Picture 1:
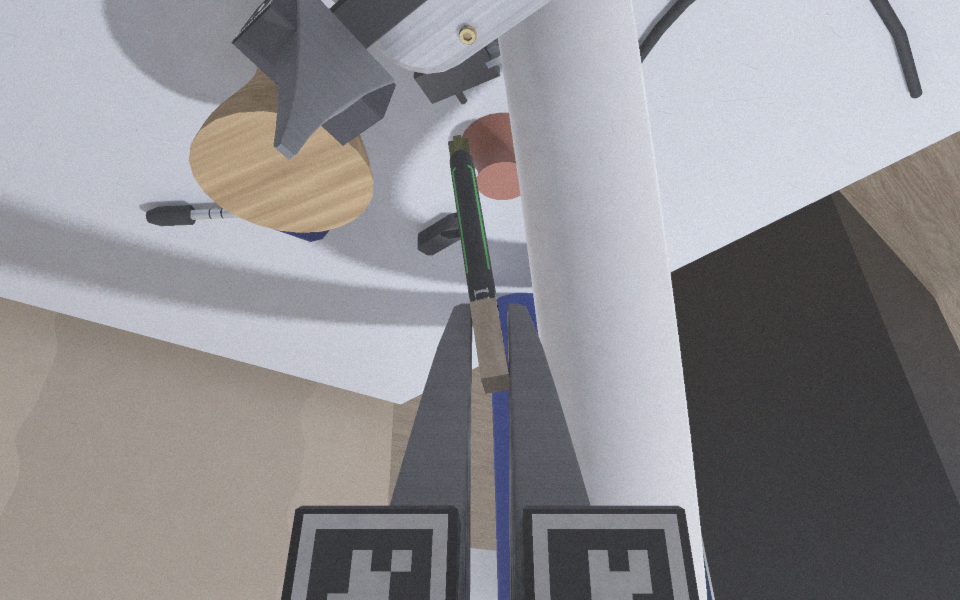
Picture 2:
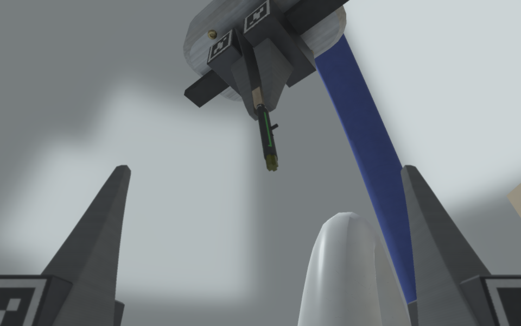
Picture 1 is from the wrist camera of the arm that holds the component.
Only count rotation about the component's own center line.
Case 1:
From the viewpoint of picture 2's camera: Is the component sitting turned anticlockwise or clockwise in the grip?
Clockwise
